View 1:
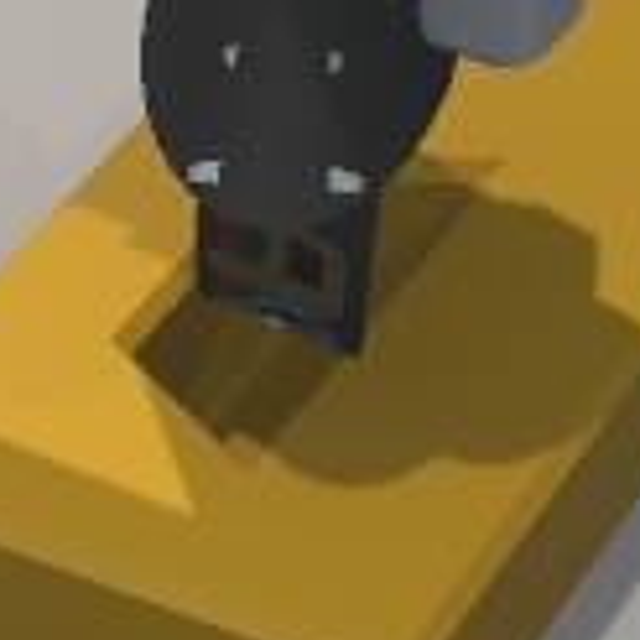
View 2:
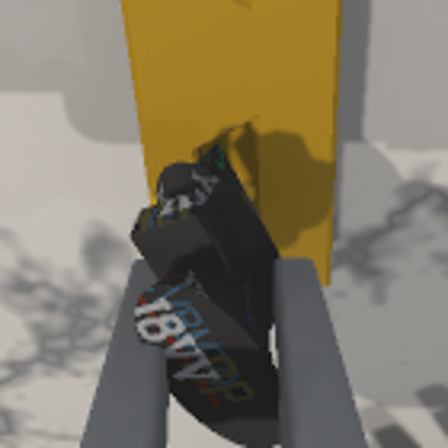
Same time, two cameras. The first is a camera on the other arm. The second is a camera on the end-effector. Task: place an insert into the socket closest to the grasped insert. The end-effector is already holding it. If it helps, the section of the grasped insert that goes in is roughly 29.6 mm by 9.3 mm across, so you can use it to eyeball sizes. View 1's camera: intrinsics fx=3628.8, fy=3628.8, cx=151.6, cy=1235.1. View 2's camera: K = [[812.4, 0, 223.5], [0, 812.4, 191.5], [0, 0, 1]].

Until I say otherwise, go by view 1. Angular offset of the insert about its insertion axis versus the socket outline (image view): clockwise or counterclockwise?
counterclockwise
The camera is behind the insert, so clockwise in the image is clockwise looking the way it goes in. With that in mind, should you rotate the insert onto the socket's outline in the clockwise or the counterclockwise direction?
Rotate it in the clockwise direction.
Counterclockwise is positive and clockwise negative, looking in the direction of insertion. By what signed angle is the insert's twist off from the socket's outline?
+21°
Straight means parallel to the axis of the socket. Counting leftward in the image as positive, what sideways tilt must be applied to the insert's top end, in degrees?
-2°
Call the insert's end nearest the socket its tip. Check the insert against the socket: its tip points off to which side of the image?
Right
